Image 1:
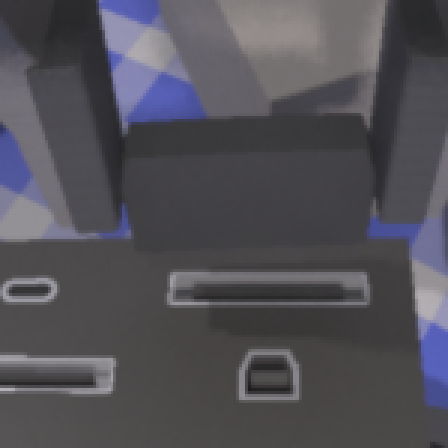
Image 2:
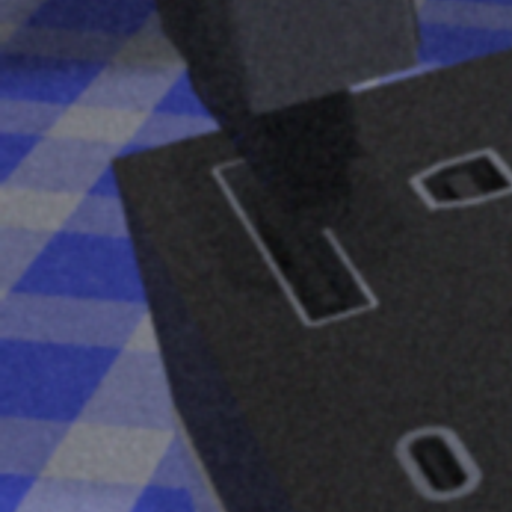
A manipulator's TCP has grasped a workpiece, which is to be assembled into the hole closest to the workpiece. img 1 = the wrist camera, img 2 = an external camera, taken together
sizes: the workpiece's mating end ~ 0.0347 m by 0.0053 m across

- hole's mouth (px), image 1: (269, 288)
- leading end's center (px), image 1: (252, 251)
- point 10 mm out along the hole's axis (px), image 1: (269, 256)
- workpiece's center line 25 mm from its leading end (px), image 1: (247, 151)
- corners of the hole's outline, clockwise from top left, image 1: (173, 275), (365, 275), (366, 302), (171, 302)
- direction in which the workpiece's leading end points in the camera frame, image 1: [0.03, 0.47, 0.88]
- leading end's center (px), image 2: (271, 152)
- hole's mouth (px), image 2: (290, 233)
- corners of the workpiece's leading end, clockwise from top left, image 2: (191, 91), (244, 76), (359, 220), (301, 239)
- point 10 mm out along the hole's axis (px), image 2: (270, 142)
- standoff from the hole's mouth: 10 mm
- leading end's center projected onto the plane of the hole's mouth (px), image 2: (292, 248)
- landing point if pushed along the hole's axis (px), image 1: (253, 285)

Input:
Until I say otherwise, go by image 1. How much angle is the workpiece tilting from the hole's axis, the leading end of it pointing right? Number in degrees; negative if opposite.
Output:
+0.6

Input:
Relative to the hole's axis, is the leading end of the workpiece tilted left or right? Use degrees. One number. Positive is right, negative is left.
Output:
+0.6

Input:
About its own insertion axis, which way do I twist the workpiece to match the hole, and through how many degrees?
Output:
Clockwise, through 2.1 degrees.

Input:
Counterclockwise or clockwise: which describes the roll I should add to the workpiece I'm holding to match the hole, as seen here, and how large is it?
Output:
Clockwise, 2.1°.

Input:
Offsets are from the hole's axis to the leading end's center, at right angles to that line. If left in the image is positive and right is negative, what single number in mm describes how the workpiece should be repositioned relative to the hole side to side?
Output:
-3 mm

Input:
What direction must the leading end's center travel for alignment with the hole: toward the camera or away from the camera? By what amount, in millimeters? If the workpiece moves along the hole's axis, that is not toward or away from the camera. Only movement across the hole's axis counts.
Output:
toward, 1 mm
